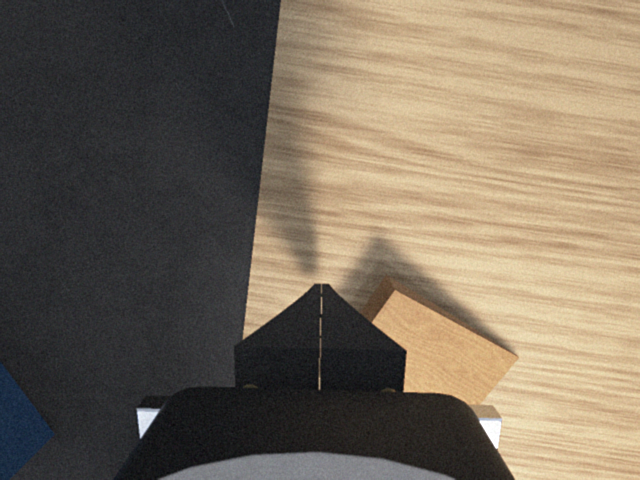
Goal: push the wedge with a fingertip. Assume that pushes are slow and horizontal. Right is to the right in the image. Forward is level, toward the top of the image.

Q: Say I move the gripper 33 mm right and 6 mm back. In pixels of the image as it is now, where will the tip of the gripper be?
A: (388, 311)

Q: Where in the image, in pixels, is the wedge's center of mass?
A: (415, 344)

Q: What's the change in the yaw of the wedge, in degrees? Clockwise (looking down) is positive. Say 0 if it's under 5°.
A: 7

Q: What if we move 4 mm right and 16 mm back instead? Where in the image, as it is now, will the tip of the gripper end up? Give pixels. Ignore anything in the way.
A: (328, 330)

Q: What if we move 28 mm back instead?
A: (321, 351)

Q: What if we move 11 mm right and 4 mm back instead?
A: (342, 308)

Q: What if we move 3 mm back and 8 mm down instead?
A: (321, 299)

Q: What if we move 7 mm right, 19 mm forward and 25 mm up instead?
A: (337, 278)
